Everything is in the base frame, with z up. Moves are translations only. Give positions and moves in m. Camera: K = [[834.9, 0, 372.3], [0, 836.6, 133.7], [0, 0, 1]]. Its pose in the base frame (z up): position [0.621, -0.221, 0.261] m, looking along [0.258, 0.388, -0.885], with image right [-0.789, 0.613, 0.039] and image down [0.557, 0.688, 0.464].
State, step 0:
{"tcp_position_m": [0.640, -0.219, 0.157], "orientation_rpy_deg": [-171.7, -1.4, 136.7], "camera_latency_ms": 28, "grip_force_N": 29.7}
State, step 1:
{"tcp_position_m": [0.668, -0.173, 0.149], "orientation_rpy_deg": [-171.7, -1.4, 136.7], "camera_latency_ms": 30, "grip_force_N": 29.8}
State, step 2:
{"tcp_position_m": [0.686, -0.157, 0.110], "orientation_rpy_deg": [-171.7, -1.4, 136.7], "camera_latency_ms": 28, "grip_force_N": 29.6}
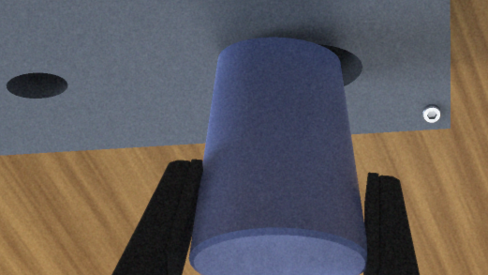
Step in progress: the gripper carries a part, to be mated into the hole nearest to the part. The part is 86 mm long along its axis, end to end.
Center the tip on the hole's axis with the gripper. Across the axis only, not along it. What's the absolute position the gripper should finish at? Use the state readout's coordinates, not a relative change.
[0.684, -0.151, 0.110]
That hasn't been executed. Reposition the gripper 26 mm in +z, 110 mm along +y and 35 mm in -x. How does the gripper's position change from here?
[-0.035, 0.110, 0.026]
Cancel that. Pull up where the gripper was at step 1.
[0.668, -0.173, 0.149]
